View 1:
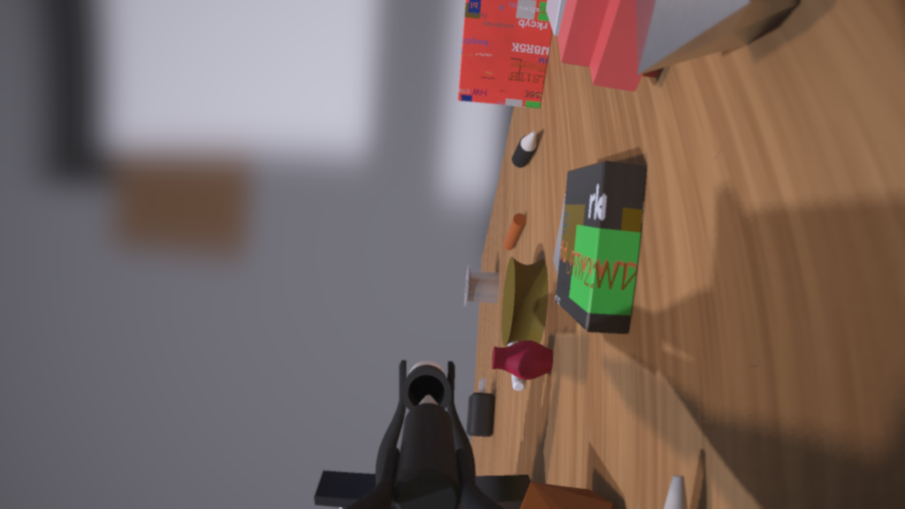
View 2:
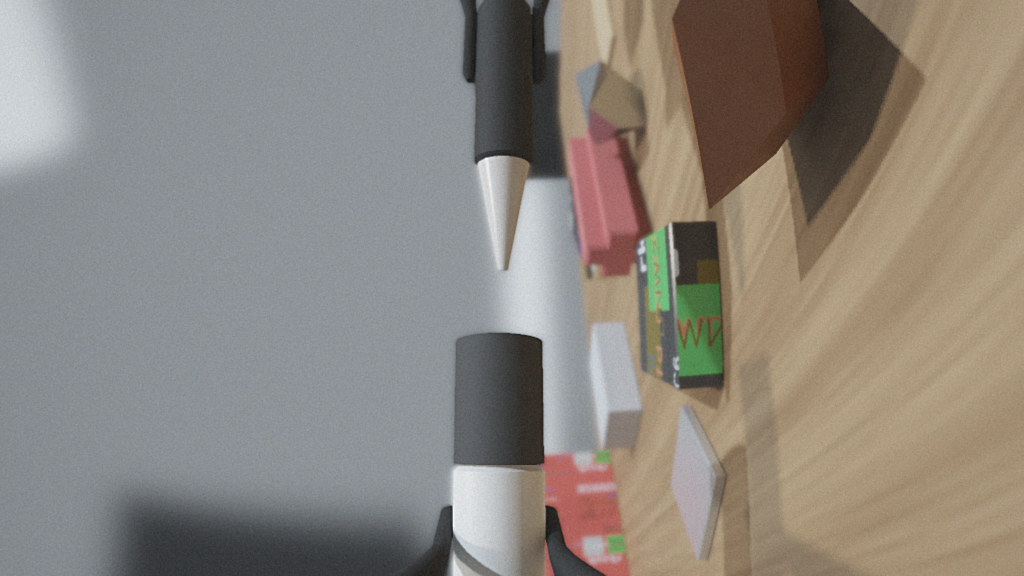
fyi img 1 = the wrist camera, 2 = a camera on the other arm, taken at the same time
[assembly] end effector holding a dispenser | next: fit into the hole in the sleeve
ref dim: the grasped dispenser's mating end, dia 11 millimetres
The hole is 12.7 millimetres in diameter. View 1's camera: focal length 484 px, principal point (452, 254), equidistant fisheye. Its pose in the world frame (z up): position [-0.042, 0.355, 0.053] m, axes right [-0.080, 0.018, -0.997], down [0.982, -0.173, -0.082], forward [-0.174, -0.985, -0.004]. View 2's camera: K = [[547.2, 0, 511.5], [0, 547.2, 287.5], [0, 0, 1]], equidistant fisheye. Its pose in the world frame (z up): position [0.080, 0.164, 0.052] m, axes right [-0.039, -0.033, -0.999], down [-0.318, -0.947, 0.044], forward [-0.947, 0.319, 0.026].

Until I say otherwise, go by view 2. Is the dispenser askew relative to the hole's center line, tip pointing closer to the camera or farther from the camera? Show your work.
Tip at (503, 270)
50 mm back along its center line: (504, 55)
If it were straight, that would be at (504, 78)
The difference has a component of 25.3 px closer to the camera
At about 2.75 px/mm, that's 25.3 / 2.75 = 9.2 mm
Its rear end leans asin(9.2 / 50) = 11° that way, so its tip points farther from the camera
Final answer: farther
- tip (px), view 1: (428, 398)
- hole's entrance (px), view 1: (426, 392)
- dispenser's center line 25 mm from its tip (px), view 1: (428, 426)
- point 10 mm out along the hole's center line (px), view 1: (426, 396)
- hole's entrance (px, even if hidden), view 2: (499, 342)
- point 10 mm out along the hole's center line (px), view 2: (499, 293)
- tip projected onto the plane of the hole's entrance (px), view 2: (503, 342)
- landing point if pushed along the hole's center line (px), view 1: (428, 393)
